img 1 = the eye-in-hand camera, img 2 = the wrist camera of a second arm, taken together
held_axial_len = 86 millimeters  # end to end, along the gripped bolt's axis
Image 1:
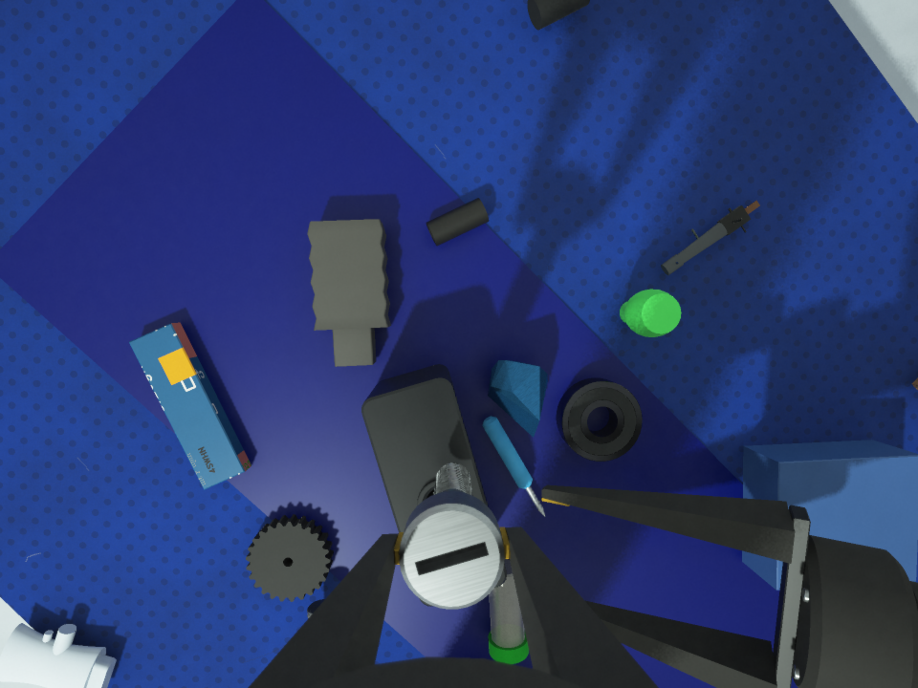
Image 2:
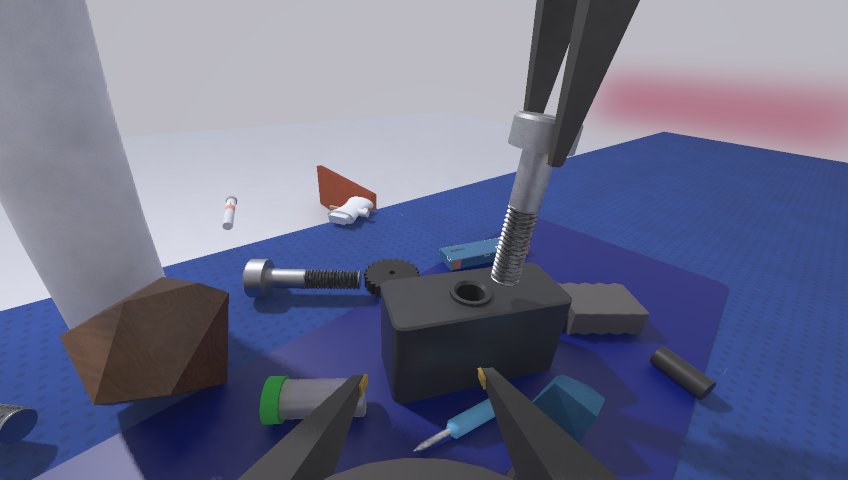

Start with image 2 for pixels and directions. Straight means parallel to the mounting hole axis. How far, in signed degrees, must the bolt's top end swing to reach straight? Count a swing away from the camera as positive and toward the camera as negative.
-4°

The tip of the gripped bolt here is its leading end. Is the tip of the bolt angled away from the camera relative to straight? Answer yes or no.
no

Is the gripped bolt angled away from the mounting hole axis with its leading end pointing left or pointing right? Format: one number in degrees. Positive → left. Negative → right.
4

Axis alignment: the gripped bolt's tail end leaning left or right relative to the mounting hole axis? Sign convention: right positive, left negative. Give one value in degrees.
4
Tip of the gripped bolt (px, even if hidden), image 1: (453, 479)
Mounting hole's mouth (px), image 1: (442, 504)
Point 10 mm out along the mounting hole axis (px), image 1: (443, 513)
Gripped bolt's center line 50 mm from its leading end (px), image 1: (452, 516)
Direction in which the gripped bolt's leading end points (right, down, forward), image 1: [-0.01, 0.00, 1.00]
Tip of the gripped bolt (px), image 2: (504, 278)
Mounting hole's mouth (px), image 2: (471, 290)
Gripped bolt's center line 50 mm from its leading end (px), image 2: (528, 193)
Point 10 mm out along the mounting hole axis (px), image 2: (473, 275)
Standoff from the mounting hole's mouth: 11.8 mm
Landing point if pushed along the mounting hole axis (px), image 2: (500, 296)
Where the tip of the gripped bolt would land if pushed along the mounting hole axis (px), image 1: (452, 470)

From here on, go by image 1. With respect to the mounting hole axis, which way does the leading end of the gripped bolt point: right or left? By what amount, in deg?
Right, 2 deg

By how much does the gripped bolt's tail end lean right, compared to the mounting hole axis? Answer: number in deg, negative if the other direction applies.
-2

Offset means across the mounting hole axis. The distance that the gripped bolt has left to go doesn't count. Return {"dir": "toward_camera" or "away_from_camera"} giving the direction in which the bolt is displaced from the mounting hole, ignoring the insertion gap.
{"dir": "toward_camera"}

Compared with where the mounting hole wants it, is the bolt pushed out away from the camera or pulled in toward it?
Pulled in
